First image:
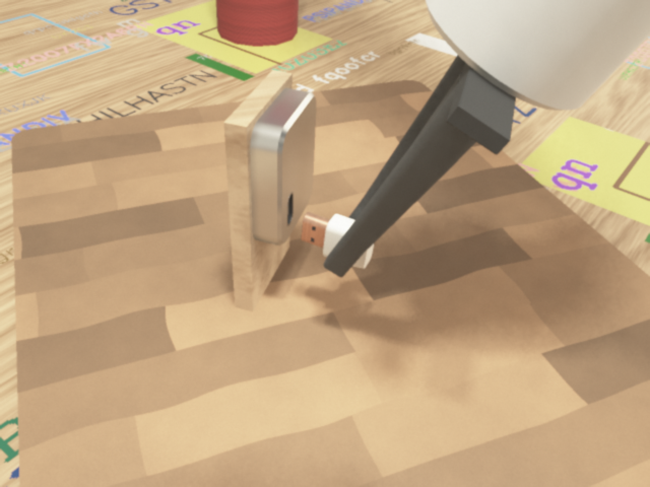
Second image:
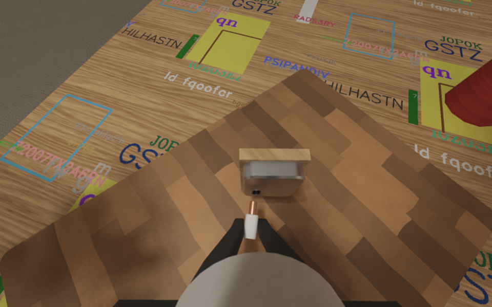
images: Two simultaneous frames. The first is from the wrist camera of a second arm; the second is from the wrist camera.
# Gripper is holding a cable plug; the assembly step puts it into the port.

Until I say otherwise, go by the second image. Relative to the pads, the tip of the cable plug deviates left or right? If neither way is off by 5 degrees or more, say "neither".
Right
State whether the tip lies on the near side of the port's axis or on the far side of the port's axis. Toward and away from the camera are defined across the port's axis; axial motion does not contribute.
Far side
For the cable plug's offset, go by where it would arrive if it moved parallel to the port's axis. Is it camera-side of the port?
No.
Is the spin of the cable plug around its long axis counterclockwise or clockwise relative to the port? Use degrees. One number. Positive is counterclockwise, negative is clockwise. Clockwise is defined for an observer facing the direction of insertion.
0.0
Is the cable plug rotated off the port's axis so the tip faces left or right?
Right
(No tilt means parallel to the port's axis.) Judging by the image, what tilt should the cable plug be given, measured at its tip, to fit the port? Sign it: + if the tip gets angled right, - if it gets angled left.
-7.1°
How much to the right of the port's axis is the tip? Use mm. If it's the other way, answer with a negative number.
-2.6
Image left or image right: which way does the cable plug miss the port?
Image left
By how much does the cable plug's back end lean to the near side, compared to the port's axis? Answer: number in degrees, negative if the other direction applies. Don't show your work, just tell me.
-3.0
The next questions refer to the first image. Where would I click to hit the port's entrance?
(290, 209)
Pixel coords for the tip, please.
(304, 226)
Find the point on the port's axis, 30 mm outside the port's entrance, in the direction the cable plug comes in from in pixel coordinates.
(359, 224)
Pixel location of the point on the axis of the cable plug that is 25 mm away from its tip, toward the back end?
(359, 246)
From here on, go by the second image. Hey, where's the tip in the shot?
(253, 202)
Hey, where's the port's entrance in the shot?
(256, 192)
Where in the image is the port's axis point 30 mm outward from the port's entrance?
(256, 229)
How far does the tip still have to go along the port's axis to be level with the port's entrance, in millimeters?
7.4 mm
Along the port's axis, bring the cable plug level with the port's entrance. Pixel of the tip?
(253, 193)
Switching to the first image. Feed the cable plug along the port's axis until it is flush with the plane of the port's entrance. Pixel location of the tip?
(288, 222)
